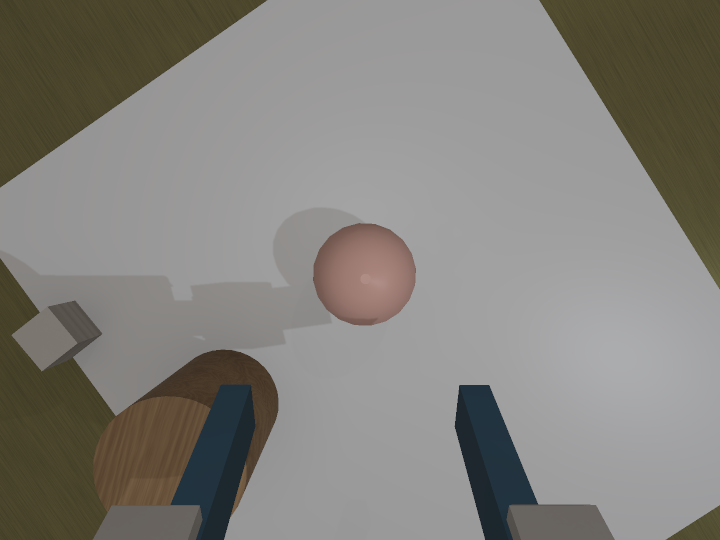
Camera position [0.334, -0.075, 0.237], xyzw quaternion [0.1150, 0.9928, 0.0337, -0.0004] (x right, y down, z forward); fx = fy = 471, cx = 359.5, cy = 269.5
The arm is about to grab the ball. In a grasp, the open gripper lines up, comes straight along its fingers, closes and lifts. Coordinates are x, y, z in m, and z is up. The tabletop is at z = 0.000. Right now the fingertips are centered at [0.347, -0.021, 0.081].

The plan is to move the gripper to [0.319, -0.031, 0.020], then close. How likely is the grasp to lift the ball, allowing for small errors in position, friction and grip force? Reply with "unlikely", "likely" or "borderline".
unlikely

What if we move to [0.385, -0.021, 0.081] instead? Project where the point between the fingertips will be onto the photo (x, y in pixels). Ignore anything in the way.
[246, 428]
